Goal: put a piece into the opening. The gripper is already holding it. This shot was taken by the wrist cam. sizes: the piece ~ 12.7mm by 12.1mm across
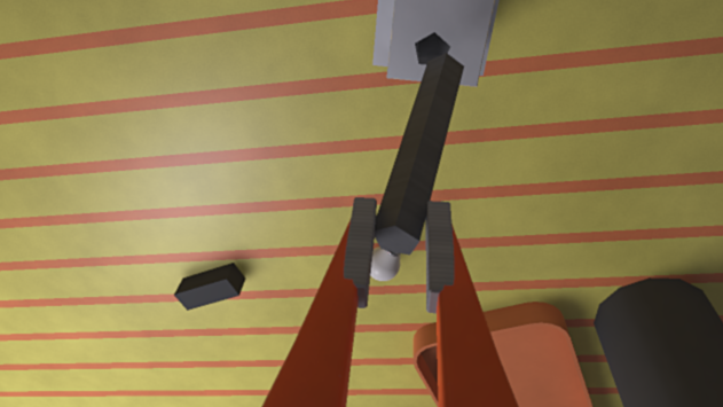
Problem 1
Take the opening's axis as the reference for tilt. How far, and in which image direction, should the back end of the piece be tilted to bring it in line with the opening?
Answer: 14° to the right
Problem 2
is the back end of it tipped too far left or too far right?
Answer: left
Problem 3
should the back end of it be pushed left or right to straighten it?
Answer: right
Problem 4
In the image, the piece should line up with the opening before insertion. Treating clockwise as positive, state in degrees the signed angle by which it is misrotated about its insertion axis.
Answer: -4°
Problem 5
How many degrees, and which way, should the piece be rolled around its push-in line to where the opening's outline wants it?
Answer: 4° clockwise.
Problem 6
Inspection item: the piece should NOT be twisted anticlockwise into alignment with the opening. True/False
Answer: True
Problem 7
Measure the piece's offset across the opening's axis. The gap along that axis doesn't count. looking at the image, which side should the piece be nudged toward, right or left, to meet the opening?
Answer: left
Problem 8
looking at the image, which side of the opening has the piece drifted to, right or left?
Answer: right
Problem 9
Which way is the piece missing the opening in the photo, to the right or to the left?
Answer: It's missing it to the right.
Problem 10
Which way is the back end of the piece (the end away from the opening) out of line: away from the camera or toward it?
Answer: Away from the camera
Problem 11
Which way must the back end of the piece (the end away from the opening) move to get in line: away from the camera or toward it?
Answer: Toward it
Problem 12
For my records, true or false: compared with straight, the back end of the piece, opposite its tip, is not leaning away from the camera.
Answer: False
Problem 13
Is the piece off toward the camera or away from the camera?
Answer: away from the camera
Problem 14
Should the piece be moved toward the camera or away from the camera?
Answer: toward the camera
